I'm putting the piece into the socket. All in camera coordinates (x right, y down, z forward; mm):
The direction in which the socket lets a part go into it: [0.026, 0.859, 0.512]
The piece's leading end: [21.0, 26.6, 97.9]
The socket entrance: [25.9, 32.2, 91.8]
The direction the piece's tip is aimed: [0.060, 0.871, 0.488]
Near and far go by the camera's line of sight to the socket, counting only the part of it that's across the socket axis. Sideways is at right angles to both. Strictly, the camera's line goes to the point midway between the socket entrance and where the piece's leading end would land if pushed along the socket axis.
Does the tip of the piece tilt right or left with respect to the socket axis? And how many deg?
2.3° right
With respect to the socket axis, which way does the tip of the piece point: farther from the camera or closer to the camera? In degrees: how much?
0.8° closer
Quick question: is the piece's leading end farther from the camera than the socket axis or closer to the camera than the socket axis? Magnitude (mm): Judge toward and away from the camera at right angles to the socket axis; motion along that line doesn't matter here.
6.2 mm farther
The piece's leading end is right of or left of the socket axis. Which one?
Left
